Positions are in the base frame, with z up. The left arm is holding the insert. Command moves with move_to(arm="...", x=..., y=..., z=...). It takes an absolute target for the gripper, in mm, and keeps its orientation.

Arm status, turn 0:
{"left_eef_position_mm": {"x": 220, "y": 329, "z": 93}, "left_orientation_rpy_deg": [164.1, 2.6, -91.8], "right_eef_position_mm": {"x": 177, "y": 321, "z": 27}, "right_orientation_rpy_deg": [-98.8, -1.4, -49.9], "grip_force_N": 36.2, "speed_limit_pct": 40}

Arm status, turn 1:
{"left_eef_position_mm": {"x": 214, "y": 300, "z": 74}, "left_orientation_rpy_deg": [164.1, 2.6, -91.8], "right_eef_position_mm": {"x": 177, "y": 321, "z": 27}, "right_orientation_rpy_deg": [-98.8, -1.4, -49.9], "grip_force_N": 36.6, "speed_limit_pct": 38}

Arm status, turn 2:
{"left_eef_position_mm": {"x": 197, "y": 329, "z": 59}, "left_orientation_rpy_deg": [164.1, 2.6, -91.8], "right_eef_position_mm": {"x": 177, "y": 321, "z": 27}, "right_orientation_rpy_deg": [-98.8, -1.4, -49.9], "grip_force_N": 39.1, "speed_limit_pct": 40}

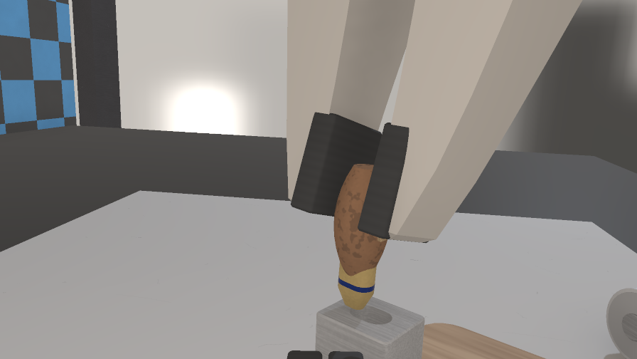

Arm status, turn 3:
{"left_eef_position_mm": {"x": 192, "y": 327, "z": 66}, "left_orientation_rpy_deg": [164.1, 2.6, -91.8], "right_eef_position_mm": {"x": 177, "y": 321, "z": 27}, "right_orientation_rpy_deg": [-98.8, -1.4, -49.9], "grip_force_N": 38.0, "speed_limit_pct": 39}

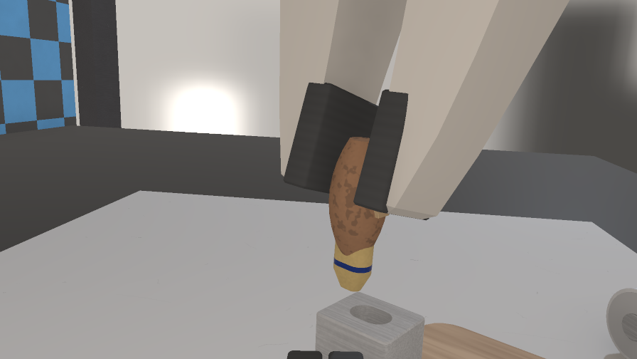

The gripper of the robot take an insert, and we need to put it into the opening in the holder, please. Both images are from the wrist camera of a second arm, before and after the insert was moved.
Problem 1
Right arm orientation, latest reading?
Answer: [-98.8, -1.4, -49.9]
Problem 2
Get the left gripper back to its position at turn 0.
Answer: move_to(arm="left", x=220, y=329, z=93)
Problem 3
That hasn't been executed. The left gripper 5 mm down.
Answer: move_to(arm="left", x=192, y=327, z=61)
